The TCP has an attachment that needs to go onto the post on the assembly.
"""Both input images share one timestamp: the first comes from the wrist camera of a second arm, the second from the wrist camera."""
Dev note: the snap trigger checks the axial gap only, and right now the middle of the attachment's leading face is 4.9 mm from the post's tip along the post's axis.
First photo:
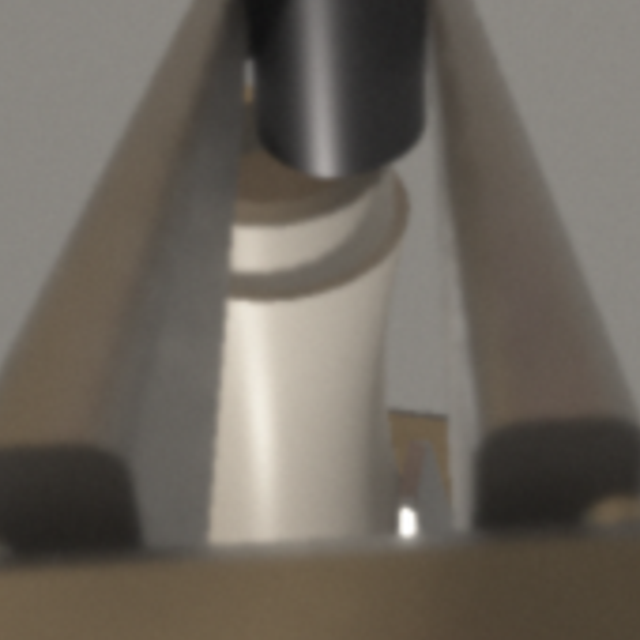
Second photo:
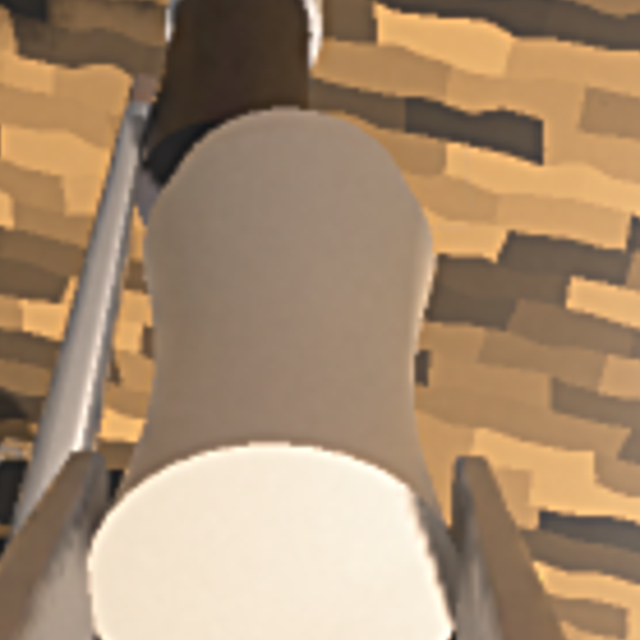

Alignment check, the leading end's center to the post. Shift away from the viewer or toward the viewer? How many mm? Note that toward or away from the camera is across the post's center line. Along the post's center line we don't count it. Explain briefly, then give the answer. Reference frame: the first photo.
The first photo: leading end at x=273, y=147, post at x=341, y=120
The second photo: leading end at x=291, y=220, post at x=220, y=199
Let g be the gap along the axis, d the offset away from the first photo's camera, and s the offset to the right in the first photo
s ≈ -7.6 mm
In the first photo it looks 2.6 mm out along the axis: 0.78 g - 0.62 d - 0.02 s = 2.6
In the second photo it looks 1.0 mm out along the axis: 0.44 g - 0.89 d - 0.11 s = 1.0
Solving: g = 4.9 mm, d = 2.3 mm
So: toward, 2.3 mm
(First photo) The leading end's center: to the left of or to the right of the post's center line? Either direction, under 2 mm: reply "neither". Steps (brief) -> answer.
Leading end at x=273, y=147, post at x=341, y=120
Gap along the axis ≈ 4.9 mm
Pushed straight on, it lands at x=270, y=112
Its miss has a component of 70.5 px to the left
Scale that way ≈ 9.25 px/mm
Offset = 70.5 / 9.25 = 7.6 mm
So: left
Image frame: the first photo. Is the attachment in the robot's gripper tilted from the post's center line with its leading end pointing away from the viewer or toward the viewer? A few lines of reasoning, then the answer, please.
Leading end at x=273, y=147
50 mm back along its center line: x=290, y=465
If it were straight, that would be at x=297, y=448
The difference has a component of 16.5 px toward the viewer
At about 6.43 px/mm, that's 16.5 / 6.43 = 2.6 mm
Its back end leans asin(2.6 / 50) = 3° that way, so its leading end points away from the viewer
So: away
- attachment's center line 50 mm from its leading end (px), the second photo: x=279, y=511
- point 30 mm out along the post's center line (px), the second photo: x=201, y=337
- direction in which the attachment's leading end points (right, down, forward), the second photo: [-0.06, -0.61, 0.79]
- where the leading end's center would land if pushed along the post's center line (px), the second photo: x=292, y=199
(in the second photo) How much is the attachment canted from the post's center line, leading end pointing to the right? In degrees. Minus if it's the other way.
-1
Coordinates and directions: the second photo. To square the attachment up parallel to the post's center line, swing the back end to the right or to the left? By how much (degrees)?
left, 1°
